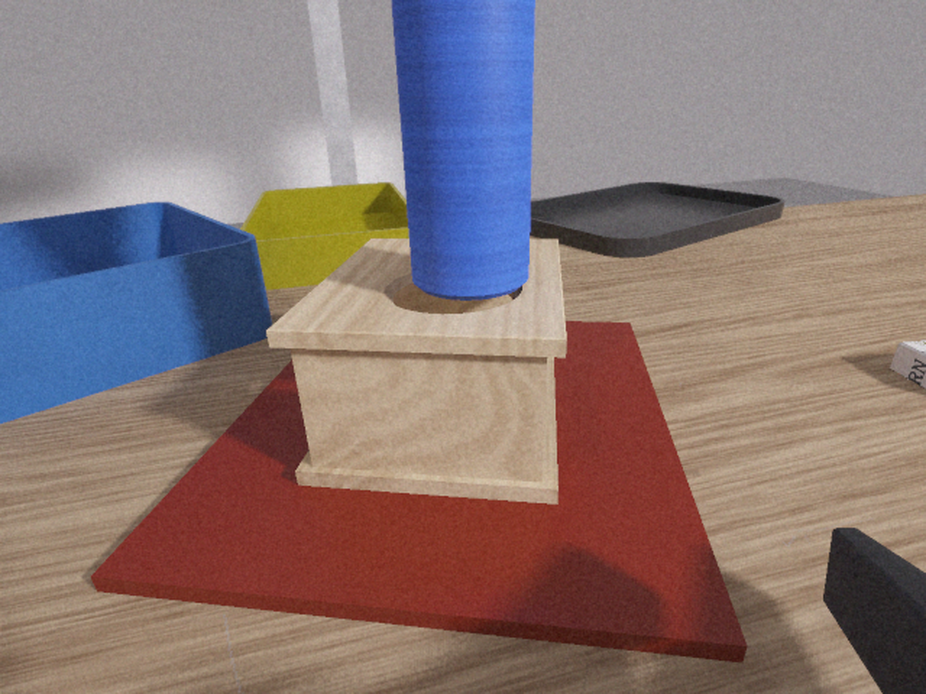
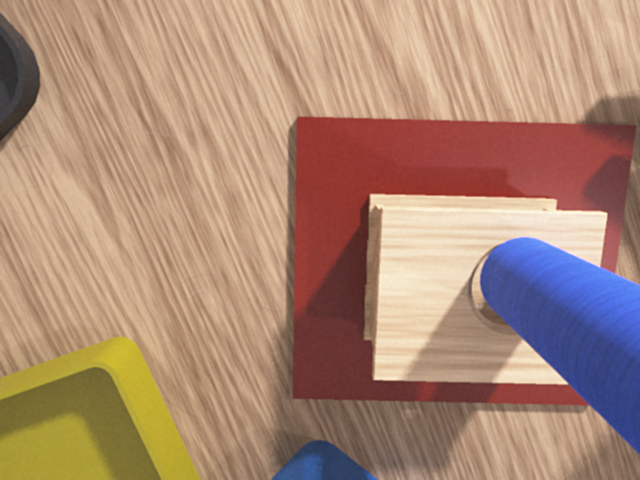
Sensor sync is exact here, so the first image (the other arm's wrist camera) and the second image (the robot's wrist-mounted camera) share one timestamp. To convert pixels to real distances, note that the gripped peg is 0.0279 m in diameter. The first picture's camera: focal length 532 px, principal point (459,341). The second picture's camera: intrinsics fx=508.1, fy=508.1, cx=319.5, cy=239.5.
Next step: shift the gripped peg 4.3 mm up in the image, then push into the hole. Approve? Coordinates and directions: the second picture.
Not yet. That move goes the wrong way. Shift the gripped peg 4.3 mm down in the image. Then push it straight in.

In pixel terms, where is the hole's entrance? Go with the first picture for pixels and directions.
(453,287)

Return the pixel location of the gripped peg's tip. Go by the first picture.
(470,282)

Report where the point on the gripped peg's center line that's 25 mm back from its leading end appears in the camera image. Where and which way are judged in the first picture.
(467,174)

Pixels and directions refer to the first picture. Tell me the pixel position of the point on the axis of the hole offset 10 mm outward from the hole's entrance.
(451,247)

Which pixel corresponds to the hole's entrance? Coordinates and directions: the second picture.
(517,288)

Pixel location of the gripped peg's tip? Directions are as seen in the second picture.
(520,277)

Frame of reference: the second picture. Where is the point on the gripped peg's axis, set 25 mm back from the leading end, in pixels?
(553,300)

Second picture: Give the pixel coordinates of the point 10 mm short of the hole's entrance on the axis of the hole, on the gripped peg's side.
(529,297)

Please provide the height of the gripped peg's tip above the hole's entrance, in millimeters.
1.5

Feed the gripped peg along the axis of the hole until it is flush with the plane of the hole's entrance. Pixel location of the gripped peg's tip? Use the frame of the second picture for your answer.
(518,275)

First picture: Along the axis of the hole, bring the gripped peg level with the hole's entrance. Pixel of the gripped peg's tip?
(470,287)
